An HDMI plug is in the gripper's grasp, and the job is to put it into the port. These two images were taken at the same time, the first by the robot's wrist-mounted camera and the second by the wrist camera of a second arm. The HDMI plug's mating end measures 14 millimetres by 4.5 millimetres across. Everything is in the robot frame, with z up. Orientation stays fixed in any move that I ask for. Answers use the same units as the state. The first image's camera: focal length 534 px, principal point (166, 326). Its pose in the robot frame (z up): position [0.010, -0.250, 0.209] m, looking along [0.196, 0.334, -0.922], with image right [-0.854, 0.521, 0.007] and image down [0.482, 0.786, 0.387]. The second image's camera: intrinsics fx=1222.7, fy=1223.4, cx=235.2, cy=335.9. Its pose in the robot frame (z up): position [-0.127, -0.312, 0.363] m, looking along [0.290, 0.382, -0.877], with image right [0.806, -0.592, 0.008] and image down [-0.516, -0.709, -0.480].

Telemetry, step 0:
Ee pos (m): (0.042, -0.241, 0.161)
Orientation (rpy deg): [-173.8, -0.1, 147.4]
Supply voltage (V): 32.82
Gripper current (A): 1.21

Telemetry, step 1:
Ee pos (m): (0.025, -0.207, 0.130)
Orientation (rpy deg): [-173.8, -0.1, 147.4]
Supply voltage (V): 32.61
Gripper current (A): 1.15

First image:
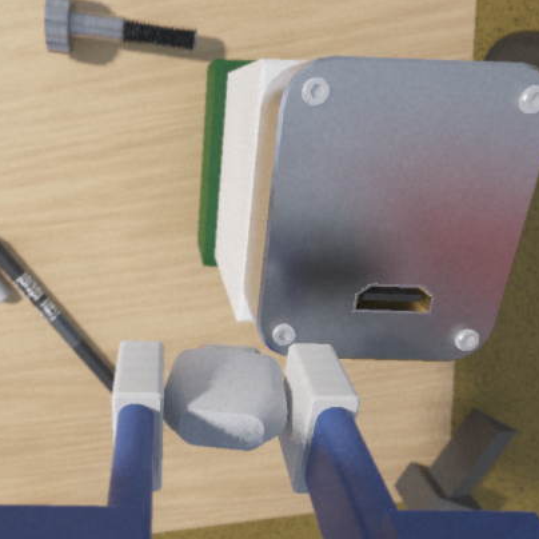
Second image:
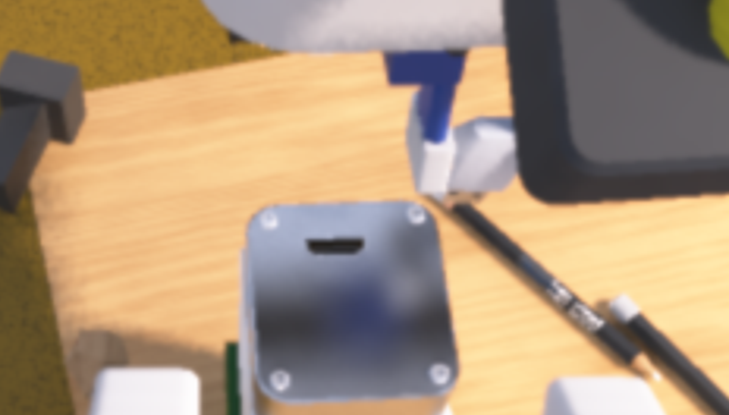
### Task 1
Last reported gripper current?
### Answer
1.15 A
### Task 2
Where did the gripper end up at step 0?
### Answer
(0.042, -0.241, 0.161)
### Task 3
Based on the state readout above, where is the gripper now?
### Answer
(0.025, -0.207, 0.130)
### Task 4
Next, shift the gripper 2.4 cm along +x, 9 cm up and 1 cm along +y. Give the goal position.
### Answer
(0.049, -0.197, 0.220)
